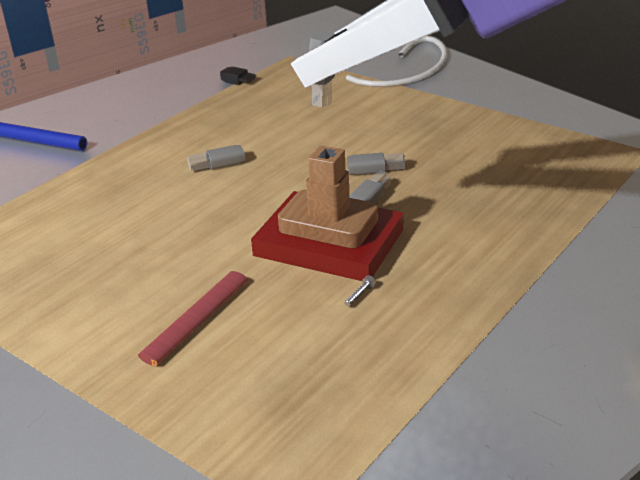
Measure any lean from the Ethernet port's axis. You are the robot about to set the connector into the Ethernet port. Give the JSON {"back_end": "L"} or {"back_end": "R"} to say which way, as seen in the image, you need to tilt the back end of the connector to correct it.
{"back_end": "L"}

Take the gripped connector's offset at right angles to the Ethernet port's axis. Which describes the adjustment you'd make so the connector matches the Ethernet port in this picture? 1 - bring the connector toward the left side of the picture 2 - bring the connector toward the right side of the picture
2
